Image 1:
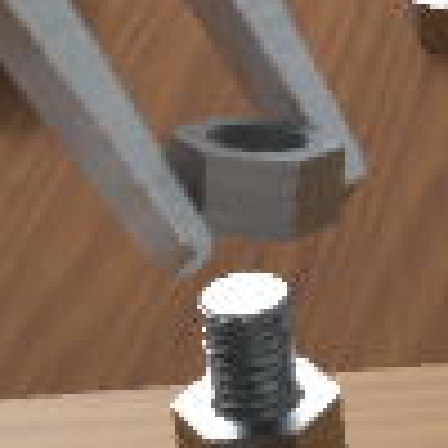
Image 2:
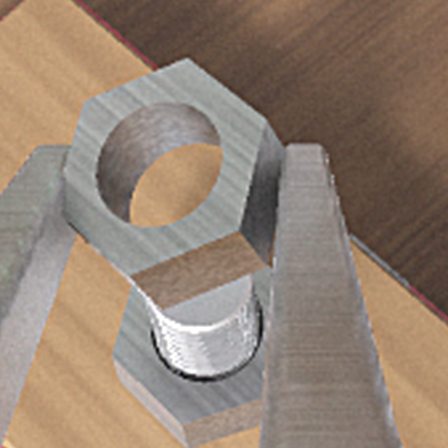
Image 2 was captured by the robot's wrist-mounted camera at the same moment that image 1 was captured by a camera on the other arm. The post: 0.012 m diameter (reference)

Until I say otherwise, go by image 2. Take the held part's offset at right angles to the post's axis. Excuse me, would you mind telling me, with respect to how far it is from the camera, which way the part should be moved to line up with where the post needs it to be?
Nearer the camera
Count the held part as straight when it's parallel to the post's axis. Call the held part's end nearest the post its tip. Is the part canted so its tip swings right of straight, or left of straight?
Right
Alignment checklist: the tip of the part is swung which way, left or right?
right
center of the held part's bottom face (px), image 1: [251, 216]
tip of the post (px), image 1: [243, 293]
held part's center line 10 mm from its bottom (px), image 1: [257, 139]
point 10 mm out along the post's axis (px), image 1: [235, 223]
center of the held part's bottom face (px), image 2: [190, 202]
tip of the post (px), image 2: [198, 276]
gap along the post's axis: 11.9 mm
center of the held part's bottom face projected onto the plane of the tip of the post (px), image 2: [198, 246]
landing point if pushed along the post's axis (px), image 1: [260, 300]
